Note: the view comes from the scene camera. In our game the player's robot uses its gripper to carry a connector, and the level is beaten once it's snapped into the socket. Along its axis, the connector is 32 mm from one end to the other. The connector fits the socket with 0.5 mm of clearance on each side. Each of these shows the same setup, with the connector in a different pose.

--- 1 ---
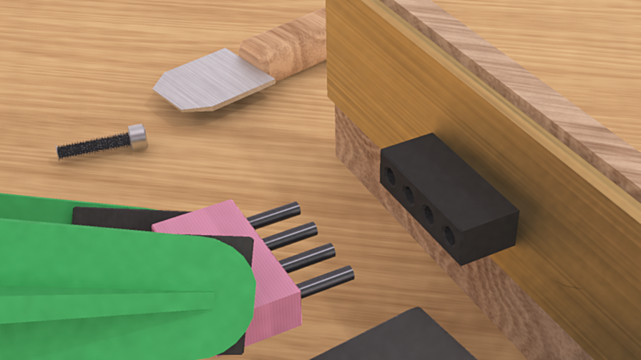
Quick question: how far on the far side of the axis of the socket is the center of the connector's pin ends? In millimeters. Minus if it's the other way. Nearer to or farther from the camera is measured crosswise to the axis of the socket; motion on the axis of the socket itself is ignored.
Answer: 0.0
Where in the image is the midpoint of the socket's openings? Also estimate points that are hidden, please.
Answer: (417, 205)

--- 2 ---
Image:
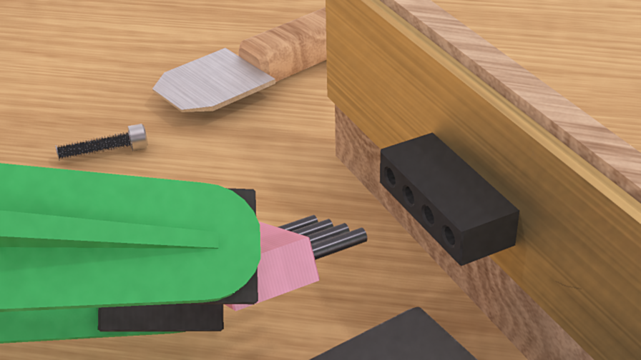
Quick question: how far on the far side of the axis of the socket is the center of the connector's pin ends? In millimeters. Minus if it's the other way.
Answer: 2.9
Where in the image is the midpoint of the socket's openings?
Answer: (417, 205)

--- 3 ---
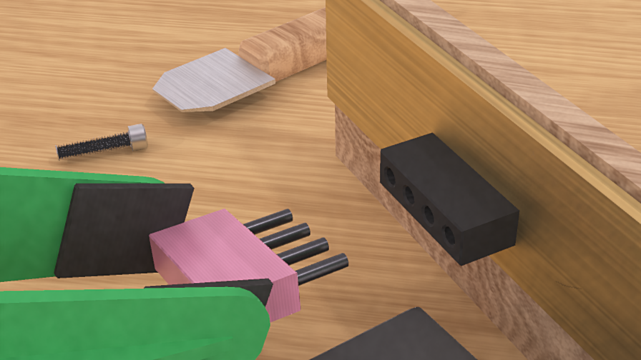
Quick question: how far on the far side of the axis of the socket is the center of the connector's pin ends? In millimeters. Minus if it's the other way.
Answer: 6.7
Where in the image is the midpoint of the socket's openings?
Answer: (417, 205)

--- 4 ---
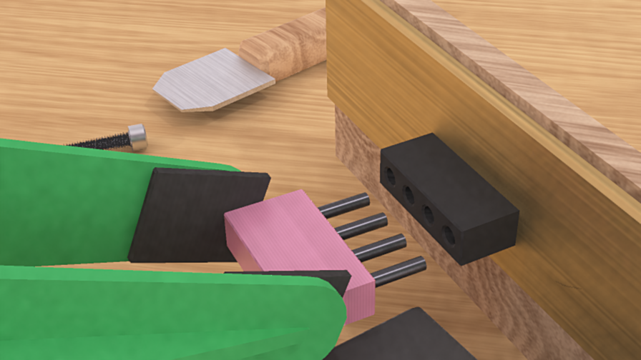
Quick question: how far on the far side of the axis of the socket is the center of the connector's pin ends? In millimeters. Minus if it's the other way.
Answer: -3.8
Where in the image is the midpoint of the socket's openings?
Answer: (417, 205)
